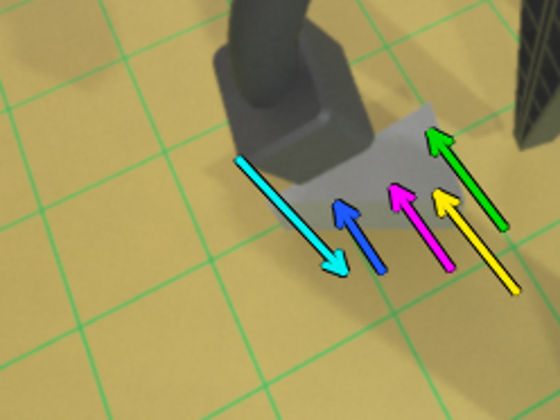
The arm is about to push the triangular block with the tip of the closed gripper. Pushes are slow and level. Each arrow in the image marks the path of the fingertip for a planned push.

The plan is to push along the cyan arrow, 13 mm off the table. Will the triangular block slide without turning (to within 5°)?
No
